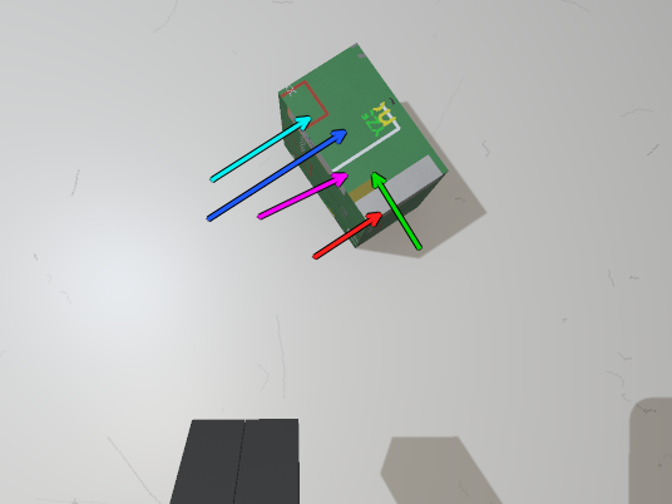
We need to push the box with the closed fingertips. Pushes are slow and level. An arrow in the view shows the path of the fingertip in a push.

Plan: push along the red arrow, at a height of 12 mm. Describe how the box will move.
It slides, and turns counterclockwise by about 35° (seen from above).
